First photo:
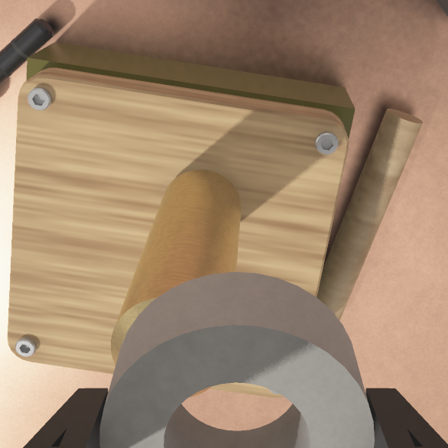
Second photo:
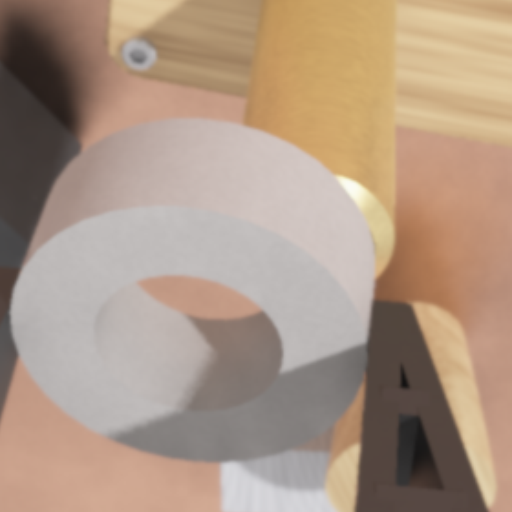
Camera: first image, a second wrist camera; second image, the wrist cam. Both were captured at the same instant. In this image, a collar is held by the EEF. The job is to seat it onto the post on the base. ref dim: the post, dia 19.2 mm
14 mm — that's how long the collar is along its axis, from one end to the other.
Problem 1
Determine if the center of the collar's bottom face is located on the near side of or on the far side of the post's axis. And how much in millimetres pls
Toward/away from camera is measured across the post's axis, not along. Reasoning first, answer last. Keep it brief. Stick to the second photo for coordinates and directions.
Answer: The second photo: leading end at [208, 255], post at [309, 250]
The first photo: leading end at [236, 378], post at [168, 356]
Let g be the gap along the axis, d the offset away from the second photo's camera, and s the offset to the right in the second photo
s ≈ -11.1 mm
In the second photo it looks 1.4 mm out along the axis: 0.65 g + 0.76 d + 0.04 s = 1.4
In the first photo it looks 1.0 mm out along the axis: 0.57 g - 0.81 d + 0.11 s = 1.0
Solving: g = 3.3 mm, d = -0.4 mm
=> 0.4 mm to the near side

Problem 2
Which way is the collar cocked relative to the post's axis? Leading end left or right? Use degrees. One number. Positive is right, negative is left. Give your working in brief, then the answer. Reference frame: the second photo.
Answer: Leading end at [208, 255]
10 mm back along its center line: [194, 316]
If it were straight, that would be at [198, 317]
The difference has a component of 3.6 px left
At about 9.52 px/mm, that's 3.6 / 9.52 = 0.4 mm
Its rear end leans asin(0.4 / 10) = 2° that way, so its leading end points right
=> 2

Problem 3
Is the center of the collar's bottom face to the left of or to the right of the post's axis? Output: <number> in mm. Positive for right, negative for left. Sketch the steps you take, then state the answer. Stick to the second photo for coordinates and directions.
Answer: Leading end at [208, 255], post at [309, 250]
Gap along the axis ≈ 3.4 mm
Pushed straight on, it lands at [212, 235]
Its miss has a component of 98.1 px left
Scale that way ≈ 8.87 px/mm
Offset = 98.1 / 8.87 = 11.1 mm
=> -11.1
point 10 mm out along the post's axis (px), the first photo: [159, 397]
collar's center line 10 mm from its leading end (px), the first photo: [236, 422]
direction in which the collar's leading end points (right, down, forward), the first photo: [0.00, -0.34, 0.94]
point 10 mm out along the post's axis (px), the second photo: [304, 310]
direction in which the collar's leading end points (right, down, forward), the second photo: [0.10, -0.70, 0.71]
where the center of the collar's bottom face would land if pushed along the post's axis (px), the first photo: [237, 365]
